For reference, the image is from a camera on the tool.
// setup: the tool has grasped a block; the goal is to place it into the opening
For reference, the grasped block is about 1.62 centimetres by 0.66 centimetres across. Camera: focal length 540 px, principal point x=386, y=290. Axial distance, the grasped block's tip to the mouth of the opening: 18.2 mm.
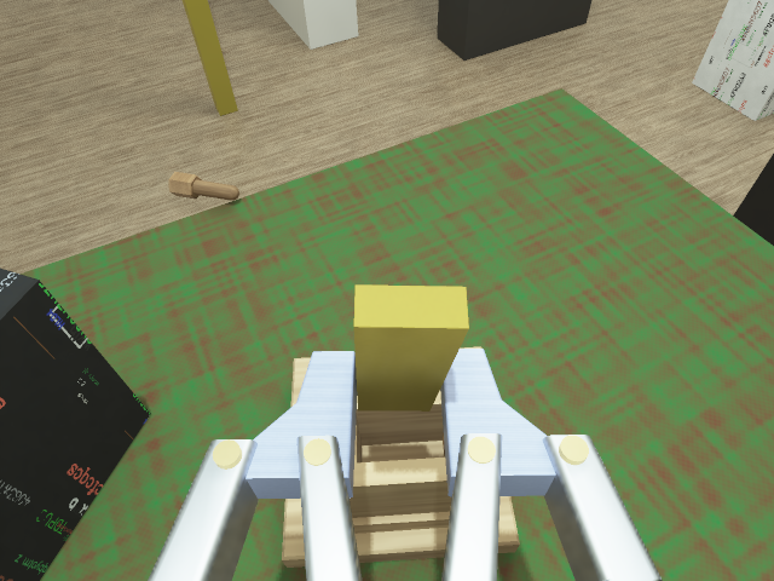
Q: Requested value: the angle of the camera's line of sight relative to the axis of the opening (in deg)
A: 24
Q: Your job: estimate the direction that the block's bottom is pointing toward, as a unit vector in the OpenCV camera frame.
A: [-0.04, 0.43, 0.90]
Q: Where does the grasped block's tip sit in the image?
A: x=393, y=396
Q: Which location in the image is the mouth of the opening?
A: x=403, y=432
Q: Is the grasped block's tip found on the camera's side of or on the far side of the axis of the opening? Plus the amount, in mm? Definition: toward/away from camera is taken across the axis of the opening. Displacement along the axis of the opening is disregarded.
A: 0.6 mm to the far side
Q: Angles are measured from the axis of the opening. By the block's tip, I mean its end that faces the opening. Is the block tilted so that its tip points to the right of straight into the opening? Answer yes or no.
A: no
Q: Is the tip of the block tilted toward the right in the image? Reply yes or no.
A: no
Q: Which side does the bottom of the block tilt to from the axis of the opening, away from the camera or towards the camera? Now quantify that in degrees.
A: 13 deg away
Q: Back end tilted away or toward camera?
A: toward
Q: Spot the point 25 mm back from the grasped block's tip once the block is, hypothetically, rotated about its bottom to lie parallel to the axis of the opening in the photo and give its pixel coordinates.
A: x=391, y=335
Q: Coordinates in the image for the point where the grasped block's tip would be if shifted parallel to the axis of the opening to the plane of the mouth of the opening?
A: x=395, y=430
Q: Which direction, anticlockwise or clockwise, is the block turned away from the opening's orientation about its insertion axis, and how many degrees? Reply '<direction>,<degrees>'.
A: clockwise,3
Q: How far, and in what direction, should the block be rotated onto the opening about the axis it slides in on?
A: 3 degrees counterclockwise
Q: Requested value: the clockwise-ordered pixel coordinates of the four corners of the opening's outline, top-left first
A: x=355, y=409, x=447, y=403, x=454, y=456, x=357, y=462
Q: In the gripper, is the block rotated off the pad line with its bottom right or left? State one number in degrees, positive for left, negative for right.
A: 4
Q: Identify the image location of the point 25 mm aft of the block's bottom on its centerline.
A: x=400, y=362
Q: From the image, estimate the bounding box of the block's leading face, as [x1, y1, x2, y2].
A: [358, 382, 429, 411]
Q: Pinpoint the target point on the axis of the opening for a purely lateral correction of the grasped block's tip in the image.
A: x=403, y=398
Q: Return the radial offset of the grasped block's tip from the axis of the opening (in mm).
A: 2.2
